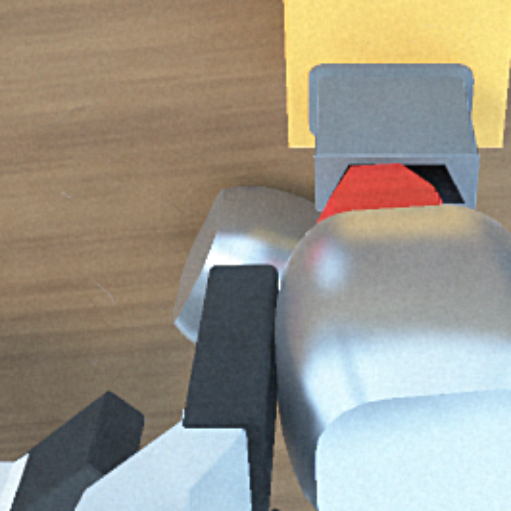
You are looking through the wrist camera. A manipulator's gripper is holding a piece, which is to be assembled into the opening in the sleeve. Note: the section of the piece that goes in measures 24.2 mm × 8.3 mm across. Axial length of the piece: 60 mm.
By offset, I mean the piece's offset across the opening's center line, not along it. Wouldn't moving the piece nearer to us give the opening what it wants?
No

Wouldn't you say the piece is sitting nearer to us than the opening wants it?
Yes

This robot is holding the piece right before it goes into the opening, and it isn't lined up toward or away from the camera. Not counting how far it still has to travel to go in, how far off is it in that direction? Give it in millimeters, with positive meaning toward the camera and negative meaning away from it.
+2.9 mm

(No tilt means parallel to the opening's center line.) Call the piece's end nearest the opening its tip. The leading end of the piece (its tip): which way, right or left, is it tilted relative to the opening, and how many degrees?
Left, 6°

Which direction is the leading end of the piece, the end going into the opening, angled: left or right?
left

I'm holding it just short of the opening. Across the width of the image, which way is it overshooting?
To the left.
